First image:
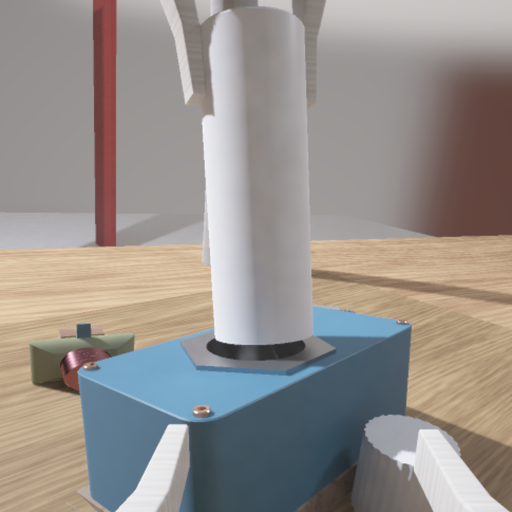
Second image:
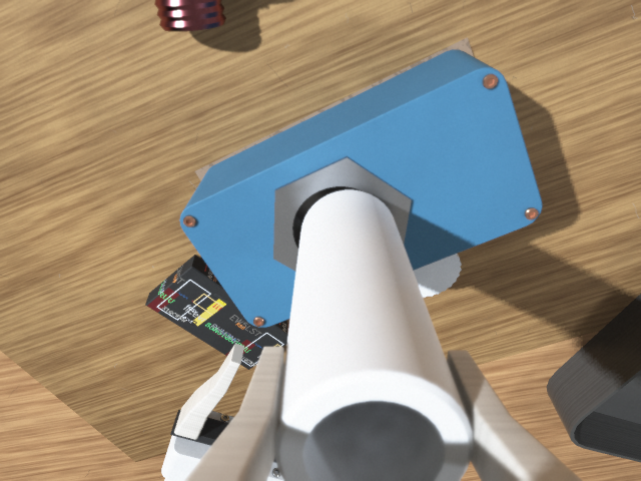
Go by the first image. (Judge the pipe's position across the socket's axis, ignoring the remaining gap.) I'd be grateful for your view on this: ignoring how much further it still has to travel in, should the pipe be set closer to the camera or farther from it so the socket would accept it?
closer
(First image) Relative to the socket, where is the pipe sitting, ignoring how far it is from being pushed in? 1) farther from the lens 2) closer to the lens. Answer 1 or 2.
1
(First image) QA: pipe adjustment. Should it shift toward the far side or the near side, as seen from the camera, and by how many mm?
Near side, 1.0 mm
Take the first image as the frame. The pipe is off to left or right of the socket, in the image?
Right
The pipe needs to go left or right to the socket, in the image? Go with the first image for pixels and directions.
Left
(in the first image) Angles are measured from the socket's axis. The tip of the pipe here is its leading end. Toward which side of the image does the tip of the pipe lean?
Right
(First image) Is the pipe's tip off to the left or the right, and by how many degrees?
The right, 2°
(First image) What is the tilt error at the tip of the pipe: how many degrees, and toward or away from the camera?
5° toward the camera
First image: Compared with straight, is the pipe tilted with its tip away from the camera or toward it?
It's tilted with its tip toward the camera.
